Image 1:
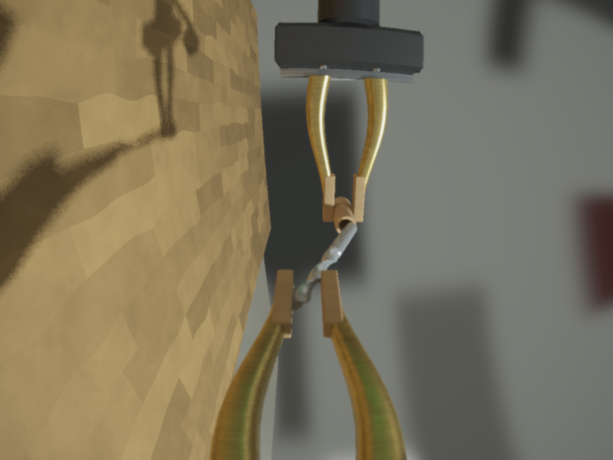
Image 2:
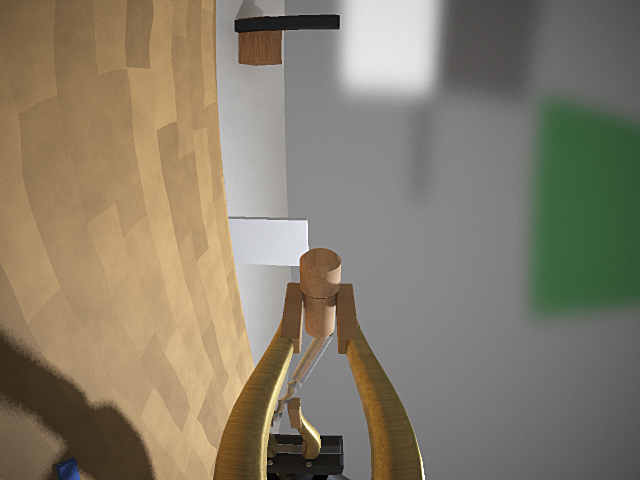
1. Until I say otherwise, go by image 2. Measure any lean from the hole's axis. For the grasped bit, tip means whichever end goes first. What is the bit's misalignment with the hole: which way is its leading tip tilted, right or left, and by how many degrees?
Right, 21 degrees
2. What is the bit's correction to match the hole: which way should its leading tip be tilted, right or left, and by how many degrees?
Left, 21 degrees
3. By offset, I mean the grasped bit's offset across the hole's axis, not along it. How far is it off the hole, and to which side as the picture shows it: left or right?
3.6 mm to the right
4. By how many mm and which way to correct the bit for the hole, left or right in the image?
3.6 mm left
